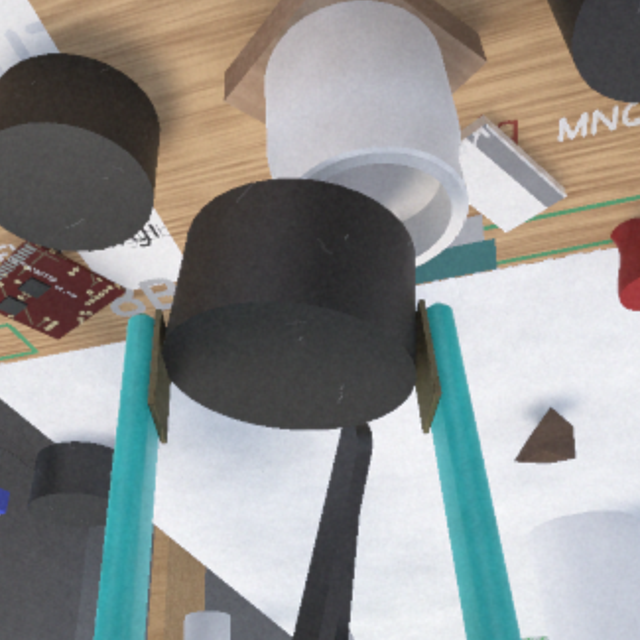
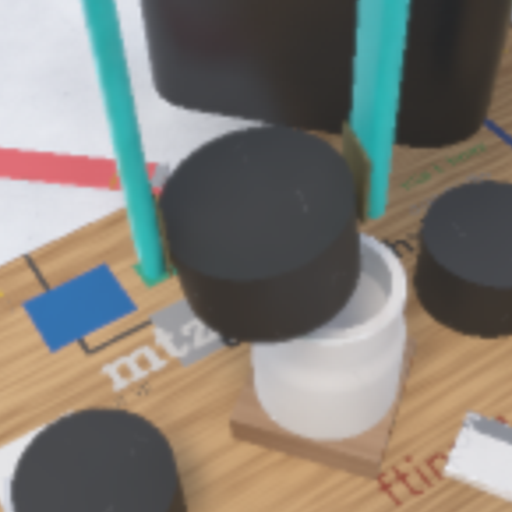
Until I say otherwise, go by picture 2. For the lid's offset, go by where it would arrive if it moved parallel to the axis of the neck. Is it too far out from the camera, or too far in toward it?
Too far in toward the camera, 4.0 mm.
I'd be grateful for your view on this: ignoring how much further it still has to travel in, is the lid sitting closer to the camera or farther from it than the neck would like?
closer
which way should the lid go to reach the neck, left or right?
right
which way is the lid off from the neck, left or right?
left
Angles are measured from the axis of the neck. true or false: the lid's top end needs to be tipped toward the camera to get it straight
false
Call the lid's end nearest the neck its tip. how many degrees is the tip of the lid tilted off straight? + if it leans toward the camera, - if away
-4°
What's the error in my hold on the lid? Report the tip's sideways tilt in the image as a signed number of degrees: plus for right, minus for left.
7°
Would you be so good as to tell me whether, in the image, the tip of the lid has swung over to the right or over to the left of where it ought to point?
It has swung 7° over to the right.
